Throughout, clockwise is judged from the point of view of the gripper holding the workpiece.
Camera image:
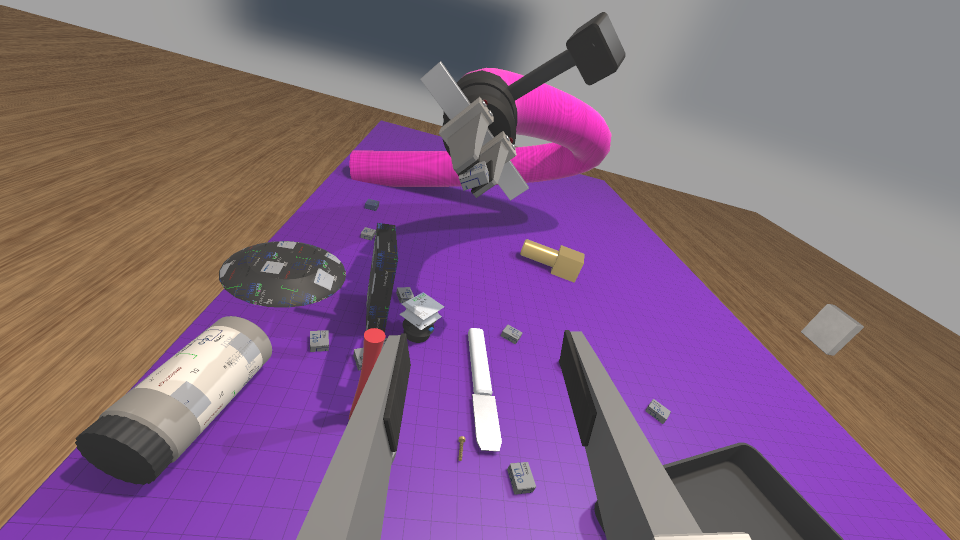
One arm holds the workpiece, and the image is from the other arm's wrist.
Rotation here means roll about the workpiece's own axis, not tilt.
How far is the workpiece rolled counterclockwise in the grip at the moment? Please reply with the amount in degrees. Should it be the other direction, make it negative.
17.9
